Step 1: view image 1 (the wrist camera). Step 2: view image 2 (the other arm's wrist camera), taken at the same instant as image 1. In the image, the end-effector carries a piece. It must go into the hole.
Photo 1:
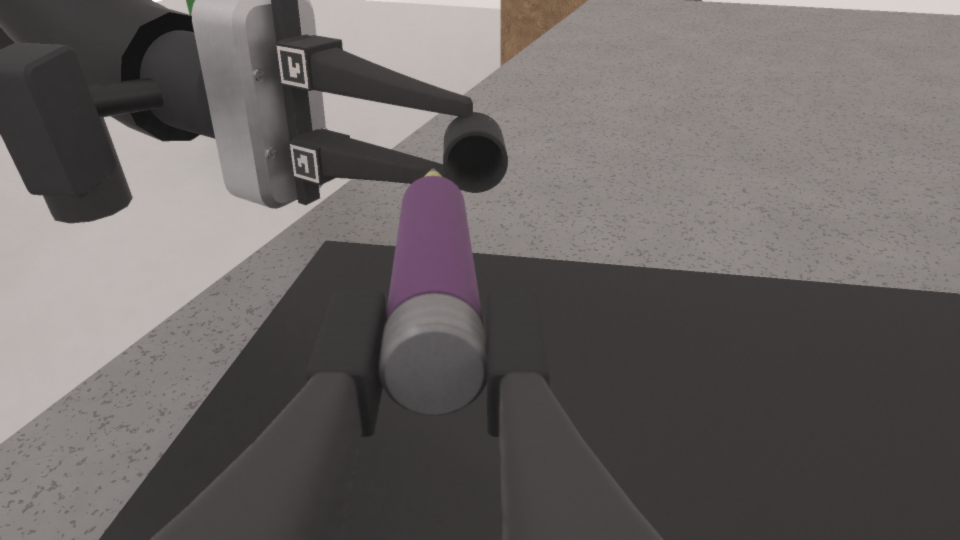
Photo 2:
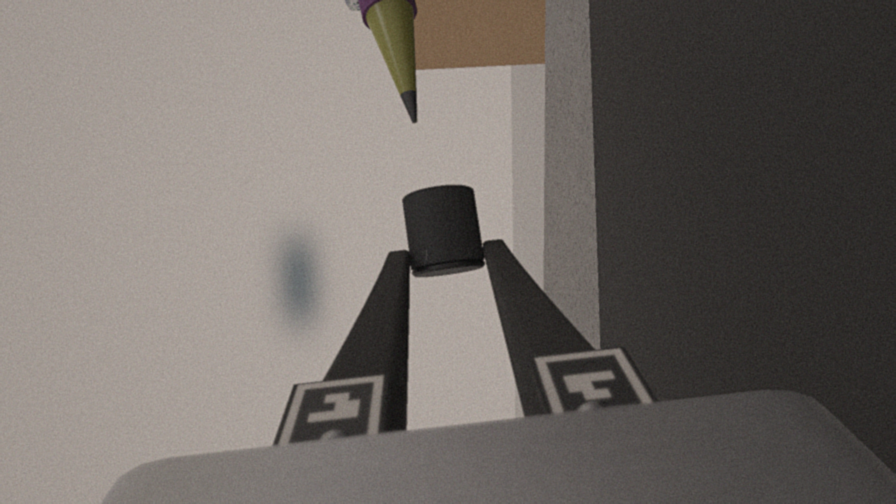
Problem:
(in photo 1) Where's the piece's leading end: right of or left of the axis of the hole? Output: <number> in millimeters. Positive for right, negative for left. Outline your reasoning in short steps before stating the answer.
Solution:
Leading end at (433, 171), hole at (475, 162)
Gap along the axis ≈ 19.4 mm
Pushed straight in, it lands at (434, 152)
Its miss has a component of 40.8 px left
Scale that way ≈ 2.8 px/mm
Offset = 40.8 / 2.8 = 14.6 mm
Answer: -14.6

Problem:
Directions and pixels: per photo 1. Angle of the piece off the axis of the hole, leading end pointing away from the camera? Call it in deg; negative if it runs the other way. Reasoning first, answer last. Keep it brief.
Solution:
Leading end at (433, 171)
50 mm back along its center line: (433, 223)
If it were straight, that would be at (428, 239)
The difference has a component of 14.8 px toward the camera
At about 3.52 px/mm, that's 14.8 / 3.52 = 4.2 mm
Its rear end leans asin(4.2 / 50) = 5° that way, so its leading end points away from the camera
Answer: 5

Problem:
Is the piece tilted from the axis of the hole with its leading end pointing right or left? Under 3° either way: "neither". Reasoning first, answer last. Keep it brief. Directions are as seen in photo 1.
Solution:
Leading end at (433, 171)
50 mm back along its center line: (433, 223)
If it were straight, that would be at (428, 239)
The difference has a component of 6.0 px right
At about 3.9 px/mm, that's 6.0 / 3.9 = 1.5 mm
Its rear end leans asin(1.5 / 50) = 2° that way, so its leading end points left
Answer: neither

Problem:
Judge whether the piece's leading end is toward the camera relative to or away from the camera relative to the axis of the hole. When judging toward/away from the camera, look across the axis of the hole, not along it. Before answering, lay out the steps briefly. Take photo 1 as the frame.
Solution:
Photo 1: leading end at (433, 171), hole at (475, 162)
Photo 2: leading end at (414, 122), hole at (437, 194)
Let g be the gap along the axis, d the offset away from photo 1's camera, and s the offset to the right in photo 1
s ≈ -14.6 mm
In photo 1 it looks 1.3 mm out along the axis: 0.34 g + 0.94 d + 0.09 s = 1.3
In photo 2 it looks 22.3 mm out along the axis: 0.97 g - 0.01 d - 0.24 s = 22.3
Solving: g = 19.3 mm, d = -4.2 mm
Answer: Toward
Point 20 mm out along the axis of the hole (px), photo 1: (477, 183)
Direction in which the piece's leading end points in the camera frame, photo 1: [-0.07, -0.41, 0.91]
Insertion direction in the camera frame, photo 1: [-0.04, -0.49, 0.87]
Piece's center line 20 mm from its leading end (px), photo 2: (400, 61)
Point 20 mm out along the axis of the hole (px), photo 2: (429, 135)
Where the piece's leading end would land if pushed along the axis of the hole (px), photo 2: (423, 184)

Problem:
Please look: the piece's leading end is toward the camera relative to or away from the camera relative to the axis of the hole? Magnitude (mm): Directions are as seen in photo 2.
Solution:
Toward, 14.6 mm

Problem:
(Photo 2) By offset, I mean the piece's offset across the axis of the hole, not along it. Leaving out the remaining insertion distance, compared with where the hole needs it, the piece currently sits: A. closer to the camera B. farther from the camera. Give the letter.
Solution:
A
